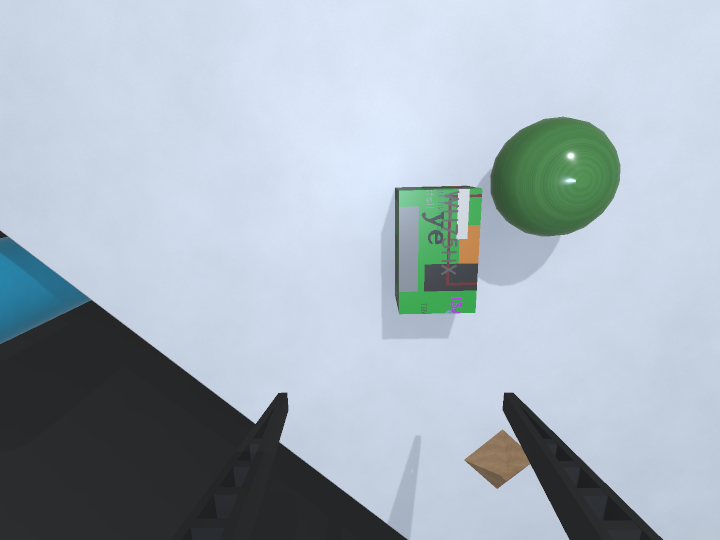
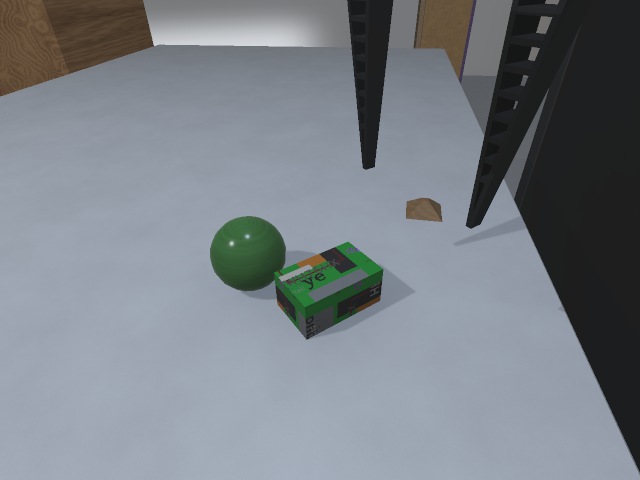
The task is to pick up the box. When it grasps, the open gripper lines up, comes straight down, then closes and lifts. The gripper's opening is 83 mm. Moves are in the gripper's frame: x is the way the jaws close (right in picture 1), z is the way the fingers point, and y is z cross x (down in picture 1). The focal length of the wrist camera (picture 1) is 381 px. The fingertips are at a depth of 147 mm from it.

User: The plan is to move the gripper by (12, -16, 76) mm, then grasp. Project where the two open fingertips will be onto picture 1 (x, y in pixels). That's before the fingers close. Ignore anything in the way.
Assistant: (333, 297) and (479, 296)

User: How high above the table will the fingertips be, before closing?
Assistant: 12 mm

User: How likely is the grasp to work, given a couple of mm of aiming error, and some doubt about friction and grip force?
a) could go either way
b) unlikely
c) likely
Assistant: c

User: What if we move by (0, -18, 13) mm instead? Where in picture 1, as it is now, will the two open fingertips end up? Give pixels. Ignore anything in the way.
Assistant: (291, 343) and (495, 342)

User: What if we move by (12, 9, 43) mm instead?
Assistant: (329, 367) and (495, 366)

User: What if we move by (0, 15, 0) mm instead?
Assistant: (290, 434) and (499, 435)

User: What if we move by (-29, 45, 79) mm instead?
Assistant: (271, 389) and (405, 389)

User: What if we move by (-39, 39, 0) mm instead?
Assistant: (201, 484) and (400, 484)

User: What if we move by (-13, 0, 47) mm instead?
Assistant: (280, 347) and (445, 346)

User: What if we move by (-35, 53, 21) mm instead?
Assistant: (231, 472) and (405, 472)

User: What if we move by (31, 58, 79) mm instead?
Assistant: (368, 406) and (501, 406)
